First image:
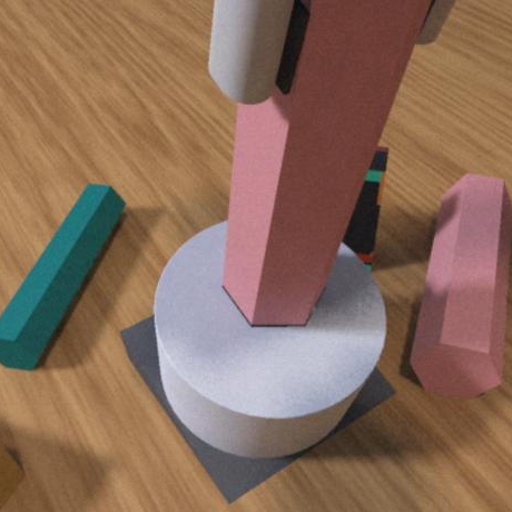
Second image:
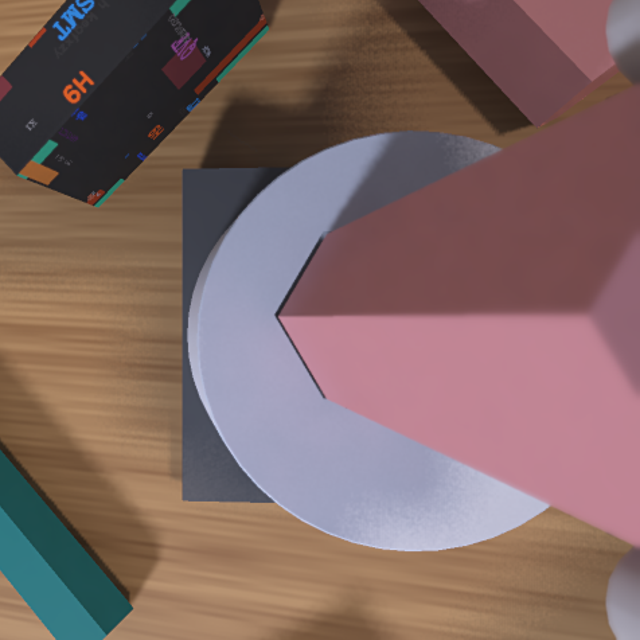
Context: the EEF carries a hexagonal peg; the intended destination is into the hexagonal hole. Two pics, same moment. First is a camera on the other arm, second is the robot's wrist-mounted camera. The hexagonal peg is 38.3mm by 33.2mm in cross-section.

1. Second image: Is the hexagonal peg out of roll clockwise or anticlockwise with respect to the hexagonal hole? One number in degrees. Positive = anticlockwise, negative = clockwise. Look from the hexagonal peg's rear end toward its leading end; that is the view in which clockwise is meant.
0

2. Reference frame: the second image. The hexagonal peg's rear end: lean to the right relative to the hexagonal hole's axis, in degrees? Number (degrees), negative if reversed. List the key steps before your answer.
Leading end at (375, 316)
50 mm back along its center line: (470, 316)
If it were straight, that would be at (470, 317)
The difference has a component of 0.7 px to the left
At about 7.43 px/mm, that's 0.7 / 7.43 = 0.1 mm
Its rear end leans asin(0.1 / 50) = 0° that way
So: 0

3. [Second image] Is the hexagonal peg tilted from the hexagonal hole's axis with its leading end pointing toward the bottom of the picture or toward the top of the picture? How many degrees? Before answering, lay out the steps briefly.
Leading end at (375, 316)
50 mm back along its center line: (470, 316)
If it were straight, that would be at (470, 317)
The difference has a component of 0.7 px toward the top of the picture
At about 7.12 px/mm, that's 0.7 / 7.12 = 0.1 mm
Its rear end leans asin(0.1 / 50) = 0° that way
So: 0°

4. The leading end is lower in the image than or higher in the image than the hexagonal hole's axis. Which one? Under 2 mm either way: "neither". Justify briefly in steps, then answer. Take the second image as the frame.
Leading end at (375, 316), hexagonal hole at (373, 314)
Gap along the axis ≈ 1.6 mm
Pushed straight in, it lands at (373, 316)
Its miss has a component of 1.7 px toward the bottom of the picture
Scale that way ≈ 4.95 px/mm
Offset = 1.7 / 4.95 = 0.3 mm
So: neither
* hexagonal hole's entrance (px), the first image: (274, 286)
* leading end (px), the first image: (274, 285)
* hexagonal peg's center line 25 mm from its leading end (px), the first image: (284, 244)
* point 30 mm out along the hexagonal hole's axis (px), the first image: (286, 237)
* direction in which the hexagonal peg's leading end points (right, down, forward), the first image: [-0.16, 0.47, 0.87]
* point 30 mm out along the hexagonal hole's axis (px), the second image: (420, 314)
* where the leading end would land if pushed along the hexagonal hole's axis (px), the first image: (274, 287)
